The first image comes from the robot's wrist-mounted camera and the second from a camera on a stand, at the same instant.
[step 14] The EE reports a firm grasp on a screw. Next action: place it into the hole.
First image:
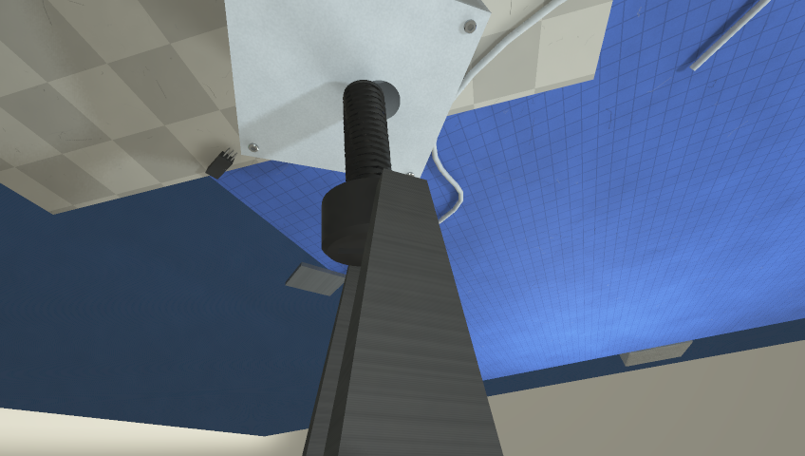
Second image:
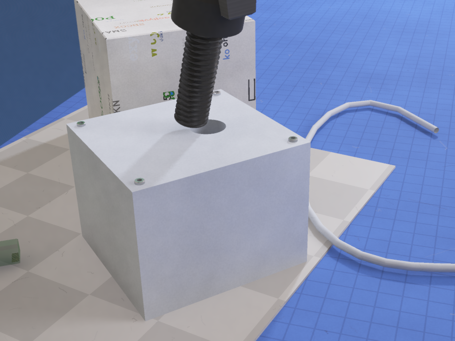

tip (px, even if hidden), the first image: (363, 96)
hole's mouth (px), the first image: (379, 101)
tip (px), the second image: (190, 119)
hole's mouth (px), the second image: (207, 126)
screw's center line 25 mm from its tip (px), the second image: (198, 71)
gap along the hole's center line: 0.43 cm
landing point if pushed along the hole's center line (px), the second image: (191, 128)
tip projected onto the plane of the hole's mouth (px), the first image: (363, 90)

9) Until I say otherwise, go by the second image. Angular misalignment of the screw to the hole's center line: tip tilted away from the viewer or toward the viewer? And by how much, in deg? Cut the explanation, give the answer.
9 deg away

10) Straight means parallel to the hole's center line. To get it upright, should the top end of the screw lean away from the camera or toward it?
away

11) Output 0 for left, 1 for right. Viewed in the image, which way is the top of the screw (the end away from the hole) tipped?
1

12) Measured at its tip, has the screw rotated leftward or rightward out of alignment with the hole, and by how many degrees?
Leftward, 11°

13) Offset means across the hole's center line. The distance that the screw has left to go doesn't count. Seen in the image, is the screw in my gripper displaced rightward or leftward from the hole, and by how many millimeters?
Leftward, 7.4 mm

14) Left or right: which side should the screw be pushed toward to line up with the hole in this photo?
right
